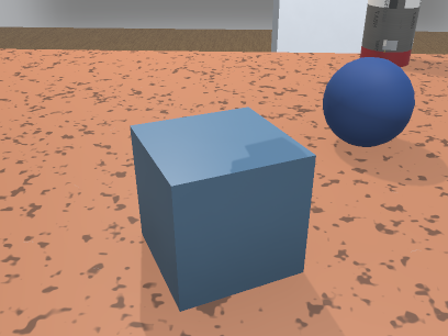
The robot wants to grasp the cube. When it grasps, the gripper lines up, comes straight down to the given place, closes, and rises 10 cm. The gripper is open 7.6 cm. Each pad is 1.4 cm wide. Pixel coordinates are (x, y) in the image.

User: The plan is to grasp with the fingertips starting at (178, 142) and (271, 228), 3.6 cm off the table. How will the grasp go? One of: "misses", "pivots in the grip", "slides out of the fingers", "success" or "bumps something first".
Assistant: success
